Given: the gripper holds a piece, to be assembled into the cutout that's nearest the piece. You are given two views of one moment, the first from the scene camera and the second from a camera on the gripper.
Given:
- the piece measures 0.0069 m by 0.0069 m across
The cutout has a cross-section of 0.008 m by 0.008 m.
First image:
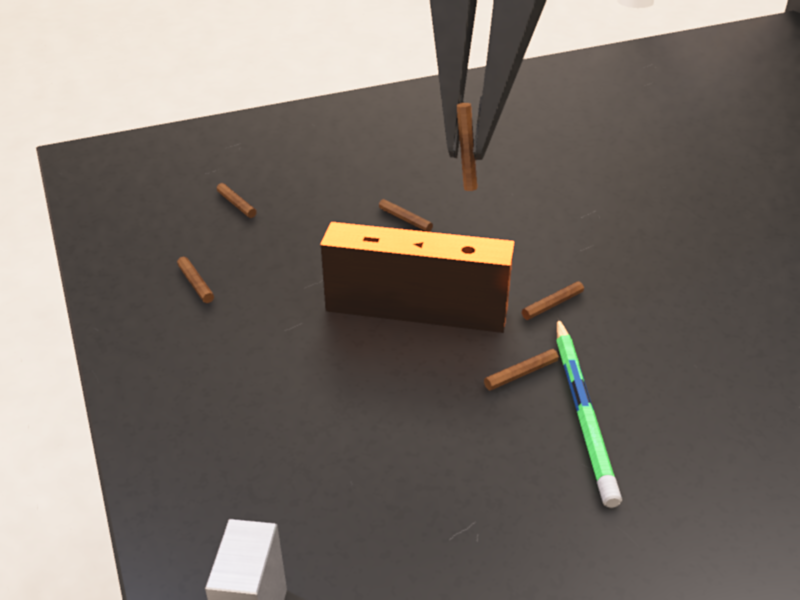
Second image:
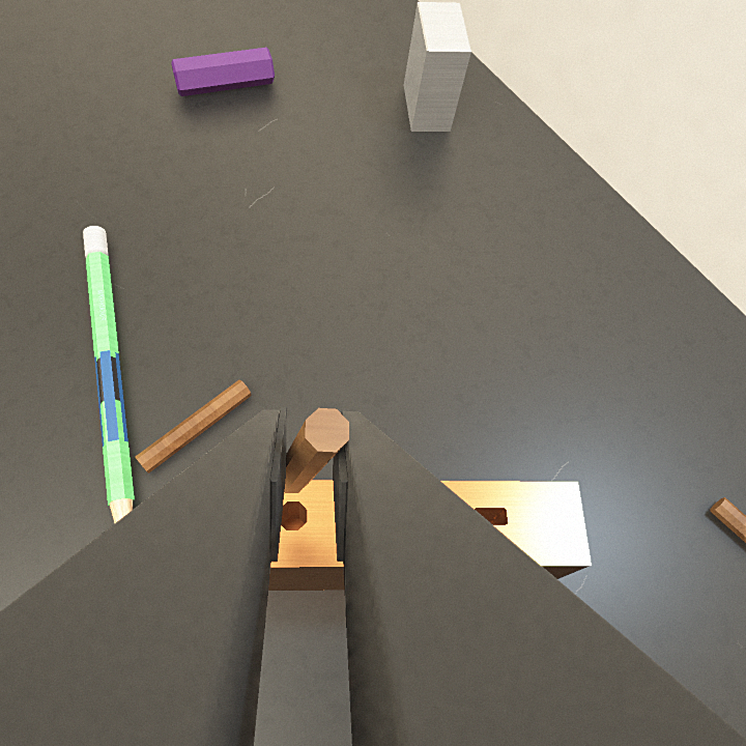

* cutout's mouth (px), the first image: (468,250)
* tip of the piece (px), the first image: (470,188)
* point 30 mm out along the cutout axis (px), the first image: (470,204)
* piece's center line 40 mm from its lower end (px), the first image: (464,115)
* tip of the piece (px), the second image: (292,477)
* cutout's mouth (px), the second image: (292,515)
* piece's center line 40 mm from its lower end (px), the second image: (321,437)
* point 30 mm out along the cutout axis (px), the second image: (290,486)
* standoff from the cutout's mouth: 39 mm
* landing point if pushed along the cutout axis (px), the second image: (294,518)
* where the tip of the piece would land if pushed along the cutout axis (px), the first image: (467,249)
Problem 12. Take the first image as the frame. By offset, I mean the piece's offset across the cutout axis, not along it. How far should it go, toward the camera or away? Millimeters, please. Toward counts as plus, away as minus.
+1 mm
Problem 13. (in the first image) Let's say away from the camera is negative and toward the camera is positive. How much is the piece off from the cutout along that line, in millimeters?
-1 mm
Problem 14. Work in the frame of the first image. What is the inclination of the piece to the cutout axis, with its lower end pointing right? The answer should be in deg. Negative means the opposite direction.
7
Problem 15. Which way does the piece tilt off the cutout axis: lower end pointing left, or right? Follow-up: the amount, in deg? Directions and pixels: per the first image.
right, 7°
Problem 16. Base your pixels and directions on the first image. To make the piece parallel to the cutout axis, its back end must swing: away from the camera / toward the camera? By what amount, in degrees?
toward, 8°
